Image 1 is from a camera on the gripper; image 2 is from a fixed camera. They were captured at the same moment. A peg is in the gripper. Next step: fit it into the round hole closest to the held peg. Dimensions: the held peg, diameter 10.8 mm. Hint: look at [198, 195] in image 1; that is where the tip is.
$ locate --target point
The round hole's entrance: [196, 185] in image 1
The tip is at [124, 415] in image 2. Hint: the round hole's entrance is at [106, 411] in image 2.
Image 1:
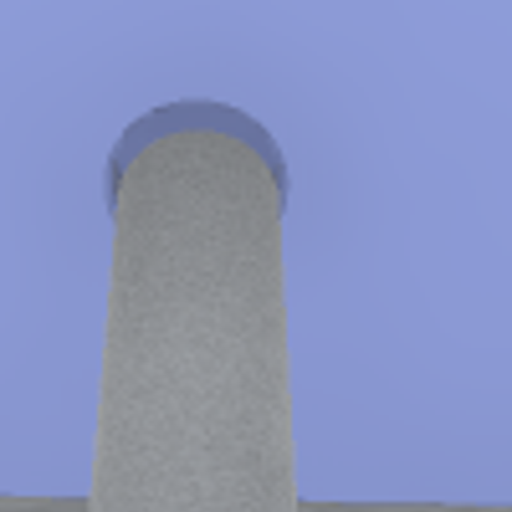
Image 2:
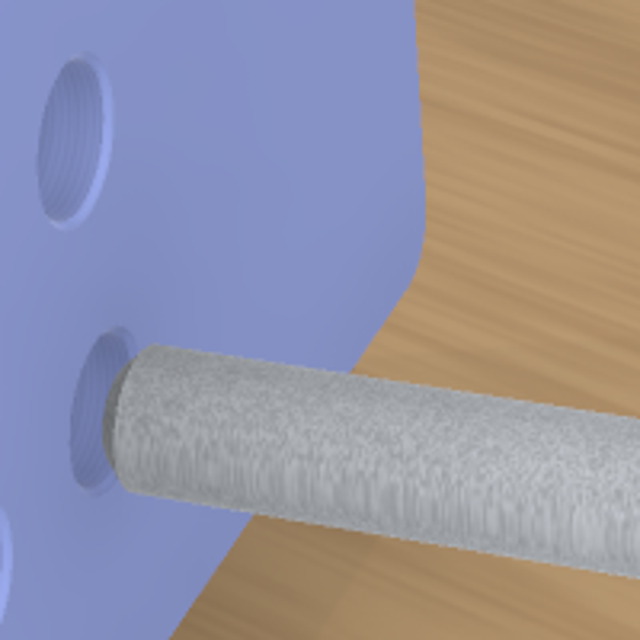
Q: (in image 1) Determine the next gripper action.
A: It's lined up and straight, so guide it straight in.
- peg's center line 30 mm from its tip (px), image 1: [194, 409]
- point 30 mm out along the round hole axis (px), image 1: [192, 395]
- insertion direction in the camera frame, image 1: [0.03, -0.53, 0.85]
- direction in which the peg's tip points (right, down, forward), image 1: [0.03, -0.53, 0.85]
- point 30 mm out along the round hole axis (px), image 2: [503, 475]
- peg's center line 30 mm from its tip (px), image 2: [521, 479]
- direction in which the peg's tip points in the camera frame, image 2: [-0.93, -0.13, 0.34]
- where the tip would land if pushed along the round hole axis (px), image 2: [107, 412]
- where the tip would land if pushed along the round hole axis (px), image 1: [198, 187]
